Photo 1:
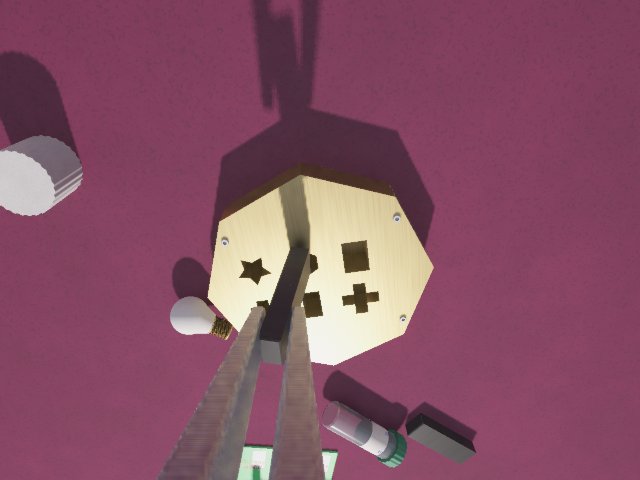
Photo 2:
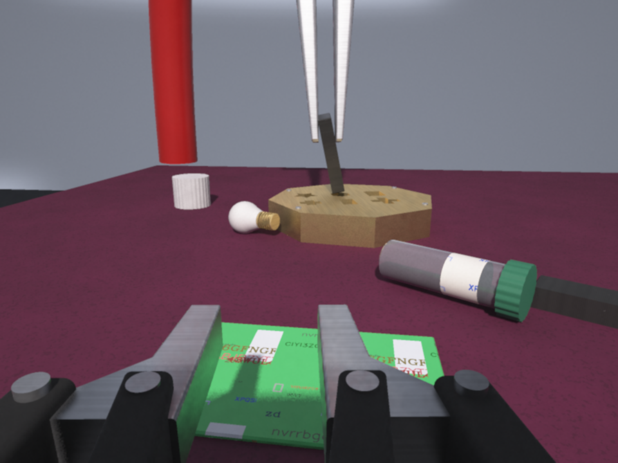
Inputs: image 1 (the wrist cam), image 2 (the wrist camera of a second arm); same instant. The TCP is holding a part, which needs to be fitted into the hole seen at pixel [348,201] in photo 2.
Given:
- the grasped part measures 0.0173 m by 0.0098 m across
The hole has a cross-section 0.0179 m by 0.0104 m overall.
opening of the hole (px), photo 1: [312, 304]
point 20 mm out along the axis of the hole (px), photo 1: [312, 328]
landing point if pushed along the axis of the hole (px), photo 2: [337, 193]
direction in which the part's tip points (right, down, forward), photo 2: [0.21, 0.87, 0.45]
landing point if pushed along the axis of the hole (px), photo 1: [301, 255]
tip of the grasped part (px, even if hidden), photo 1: [301, 259]
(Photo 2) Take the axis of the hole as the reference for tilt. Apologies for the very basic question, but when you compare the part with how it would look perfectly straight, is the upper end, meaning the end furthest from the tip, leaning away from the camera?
No
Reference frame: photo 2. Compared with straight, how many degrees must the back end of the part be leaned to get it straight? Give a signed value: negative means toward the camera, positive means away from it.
+13°
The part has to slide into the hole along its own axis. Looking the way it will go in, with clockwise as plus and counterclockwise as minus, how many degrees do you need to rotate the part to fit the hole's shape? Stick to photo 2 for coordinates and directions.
-8°
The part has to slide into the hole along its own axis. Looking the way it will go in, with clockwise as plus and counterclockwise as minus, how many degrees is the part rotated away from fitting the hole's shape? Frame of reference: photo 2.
+8°
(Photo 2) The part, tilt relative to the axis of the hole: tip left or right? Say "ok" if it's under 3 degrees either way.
right
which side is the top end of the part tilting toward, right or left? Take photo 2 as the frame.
left
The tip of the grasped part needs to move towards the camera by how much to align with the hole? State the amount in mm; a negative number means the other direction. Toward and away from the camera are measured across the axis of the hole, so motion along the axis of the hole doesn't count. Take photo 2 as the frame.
32.1
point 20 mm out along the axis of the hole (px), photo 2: [349, 174]
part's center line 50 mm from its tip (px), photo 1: [276, 336]
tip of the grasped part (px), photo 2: [337, 188]
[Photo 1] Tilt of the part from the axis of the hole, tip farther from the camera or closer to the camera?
closer
